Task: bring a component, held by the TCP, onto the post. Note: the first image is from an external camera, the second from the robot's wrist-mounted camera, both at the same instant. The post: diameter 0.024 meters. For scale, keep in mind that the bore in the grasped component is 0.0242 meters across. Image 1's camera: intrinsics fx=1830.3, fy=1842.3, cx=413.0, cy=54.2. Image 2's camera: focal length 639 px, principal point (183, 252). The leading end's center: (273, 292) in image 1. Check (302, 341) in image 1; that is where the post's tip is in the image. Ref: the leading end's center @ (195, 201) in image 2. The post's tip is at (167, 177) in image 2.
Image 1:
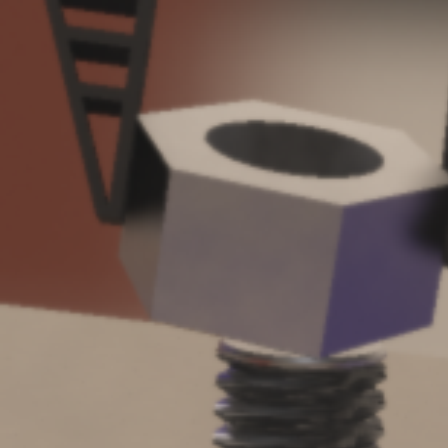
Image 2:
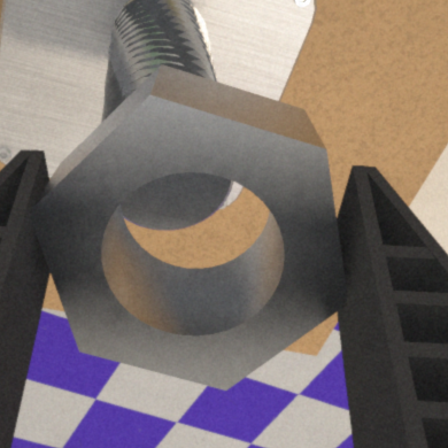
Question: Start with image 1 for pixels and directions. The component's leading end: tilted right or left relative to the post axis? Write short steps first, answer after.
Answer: Leading end at (273, 292)
20 mm back along its center line: (294, 151)
If it were straight, that would be at (279, 144)
The difference has a component of 15.0 px right
At about 7.46 px/mm, that's 15.0 / 7.46 = 2.0 mm
Its back end leans asin(2.0 / 20) = 6° that way, so its leading end points left
Answer: left
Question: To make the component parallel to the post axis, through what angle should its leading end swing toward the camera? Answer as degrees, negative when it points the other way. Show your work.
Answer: If it were straight, the component would be seen about 81° from end-on
It's seen about 69° from end-on
Its back end leans 81 - 69 = 12° toward the camera, so its leading end points away from the camera
Answer: 12
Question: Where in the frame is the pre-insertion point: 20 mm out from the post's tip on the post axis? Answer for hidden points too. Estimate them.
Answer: (309, 193)
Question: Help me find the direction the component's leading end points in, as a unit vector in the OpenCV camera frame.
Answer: [-0.16, 0.96, 0.22]
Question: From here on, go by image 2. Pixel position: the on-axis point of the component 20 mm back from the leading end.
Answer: (192, 257)
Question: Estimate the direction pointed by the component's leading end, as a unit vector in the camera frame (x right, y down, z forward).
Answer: [0.03, -0.44, 0.90]
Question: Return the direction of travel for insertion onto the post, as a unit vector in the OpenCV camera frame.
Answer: [-0.05, -0.62, 0.78]
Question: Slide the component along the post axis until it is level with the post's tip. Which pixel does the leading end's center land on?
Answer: (192, 180)
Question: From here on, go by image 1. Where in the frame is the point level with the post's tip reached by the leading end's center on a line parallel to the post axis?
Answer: (270, 339)
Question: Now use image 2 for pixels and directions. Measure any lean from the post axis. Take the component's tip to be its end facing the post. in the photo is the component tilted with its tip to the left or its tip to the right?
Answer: right
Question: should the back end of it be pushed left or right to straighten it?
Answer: right
